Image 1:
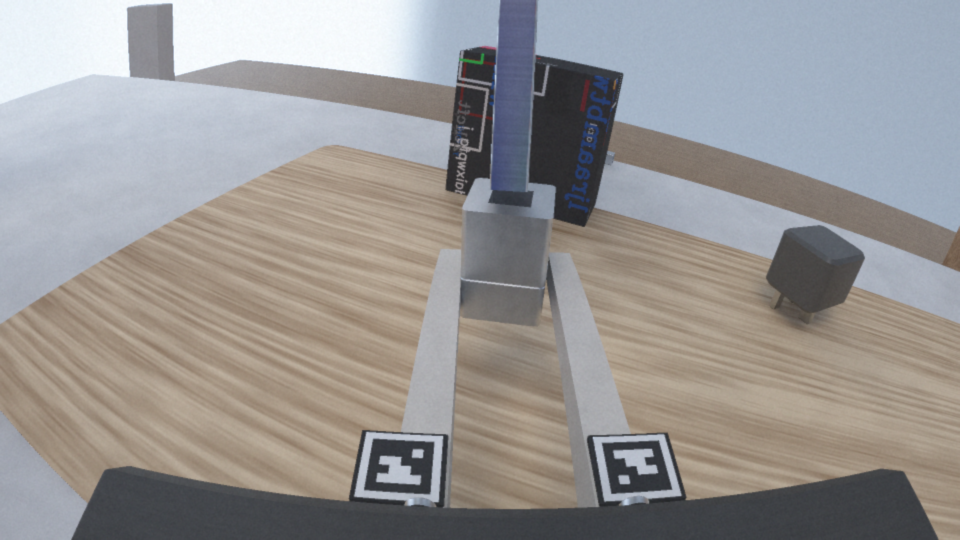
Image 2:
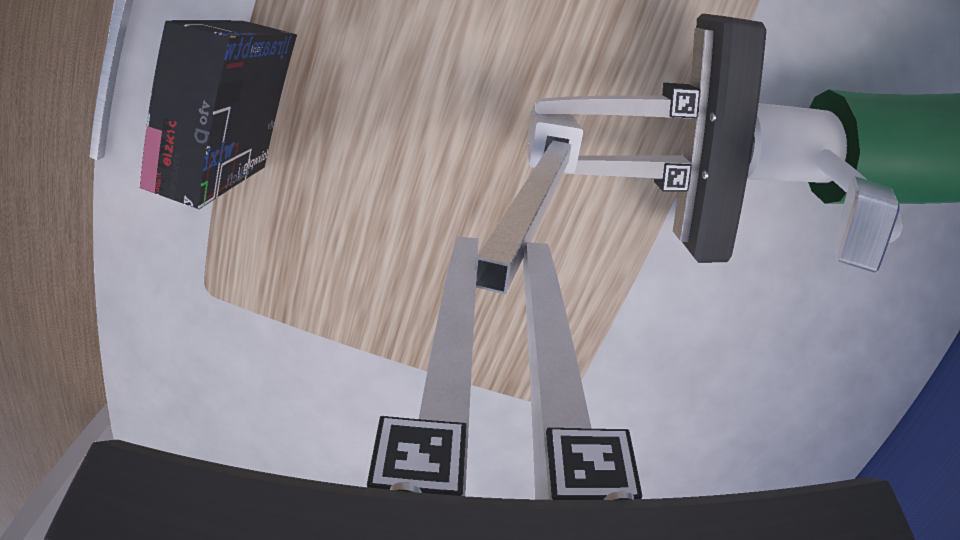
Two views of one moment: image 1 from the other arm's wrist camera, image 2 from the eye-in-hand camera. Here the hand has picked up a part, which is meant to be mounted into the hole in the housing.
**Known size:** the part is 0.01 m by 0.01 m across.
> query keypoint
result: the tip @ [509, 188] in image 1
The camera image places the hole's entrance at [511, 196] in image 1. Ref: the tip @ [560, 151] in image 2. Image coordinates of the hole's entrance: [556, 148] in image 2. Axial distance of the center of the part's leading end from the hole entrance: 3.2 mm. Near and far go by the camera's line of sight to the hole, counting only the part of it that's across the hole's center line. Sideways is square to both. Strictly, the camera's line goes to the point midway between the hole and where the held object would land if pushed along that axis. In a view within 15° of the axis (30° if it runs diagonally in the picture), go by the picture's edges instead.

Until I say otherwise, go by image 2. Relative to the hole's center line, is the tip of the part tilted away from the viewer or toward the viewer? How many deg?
away, 6 degrees

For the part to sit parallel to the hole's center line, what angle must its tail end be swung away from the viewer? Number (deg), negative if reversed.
6

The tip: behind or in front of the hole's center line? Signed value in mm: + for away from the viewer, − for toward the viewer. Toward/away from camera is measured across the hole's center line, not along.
1.6

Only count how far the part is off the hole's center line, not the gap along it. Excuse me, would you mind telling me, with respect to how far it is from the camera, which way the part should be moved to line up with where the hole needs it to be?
Nearer the camera

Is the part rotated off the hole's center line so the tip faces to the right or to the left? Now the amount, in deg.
right, 14 degrees

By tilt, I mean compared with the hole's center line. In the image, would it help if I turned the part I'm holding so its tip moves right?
No
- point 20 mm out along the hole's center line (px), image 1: [516, 127]
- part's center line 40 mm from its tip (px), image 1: [517, 41]
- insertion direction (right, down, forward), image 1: [-0.05, 0.86, 0.51]
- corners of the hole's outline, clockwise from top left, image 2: [546, 135], [569, 139], [565, 160], [542, 157]
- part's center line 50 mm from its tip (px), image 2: [542, 183]
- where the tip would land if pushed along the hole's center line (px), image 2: [559, 149]
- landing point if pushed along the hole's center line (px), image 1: [508, 199]

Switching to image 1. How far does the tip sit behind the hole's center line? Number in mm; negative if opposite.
-1.9

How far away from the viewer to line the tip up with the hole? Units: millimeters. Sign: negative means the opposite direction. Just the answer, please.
1.9

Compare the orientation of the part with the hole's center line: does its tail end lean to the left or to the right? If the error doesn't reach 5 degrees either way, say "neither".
neither

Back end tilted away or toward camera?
away

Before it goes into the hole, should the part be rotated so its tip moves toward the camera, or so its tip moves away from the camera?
It should be rotated so its tip moves away from the camera.
